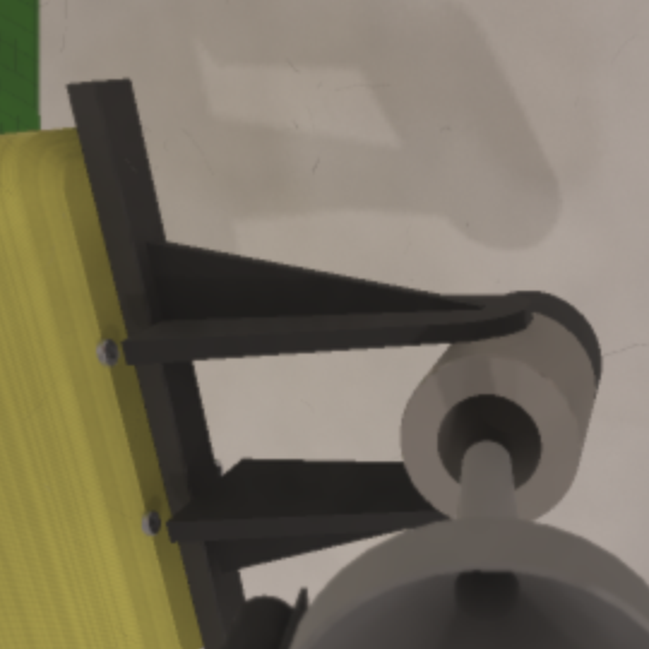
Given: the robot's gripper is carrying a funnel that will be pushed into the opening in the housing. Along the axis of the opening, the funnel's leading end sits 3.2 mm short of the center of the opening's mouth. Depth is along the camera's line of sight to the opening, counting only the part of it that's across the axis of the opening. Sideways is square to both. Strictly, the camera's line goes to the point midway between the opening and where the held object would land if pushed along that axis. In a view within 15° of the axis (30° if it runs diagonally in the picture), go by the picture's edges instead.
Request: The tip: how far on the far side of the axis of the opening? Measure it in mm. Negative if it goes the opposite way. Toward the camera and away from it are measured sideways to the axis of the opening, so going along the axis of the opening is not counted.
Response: 1.9

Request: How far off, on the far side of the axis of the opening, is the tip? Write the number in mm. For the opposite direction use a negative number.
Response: 1.9

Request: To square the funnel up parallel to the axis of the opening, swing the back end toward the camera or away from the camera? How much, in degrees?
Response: 4.1° away

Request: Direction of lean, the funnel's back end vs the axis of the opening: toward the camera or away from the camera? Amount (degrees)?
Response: 4.1° toward

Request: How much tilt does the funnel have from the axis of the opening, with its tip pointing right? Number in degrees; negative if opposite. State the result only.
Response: -8.6

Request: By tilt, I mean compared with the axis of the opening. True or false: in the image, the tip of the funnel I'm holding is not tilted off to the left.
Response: False

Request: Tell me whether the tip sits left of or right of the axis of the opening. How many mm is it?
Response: 1.0 mm right

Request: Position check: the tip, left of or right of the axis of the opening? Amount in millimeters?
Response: 1.0 mm right

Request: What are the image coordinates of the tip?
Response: (486, 464)

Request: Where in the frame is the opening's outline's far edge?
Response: (468, 489)

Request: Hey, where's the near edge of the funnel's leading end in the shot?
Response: (496, 443)

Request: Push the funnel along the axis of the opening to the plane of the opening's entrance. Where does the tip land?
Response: (490, 457)

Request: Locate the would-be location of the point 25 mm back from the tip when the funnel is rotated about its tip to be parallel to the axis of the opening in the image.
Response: (458, 524)

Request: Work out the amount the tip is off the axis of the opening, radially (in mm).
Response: 2.1
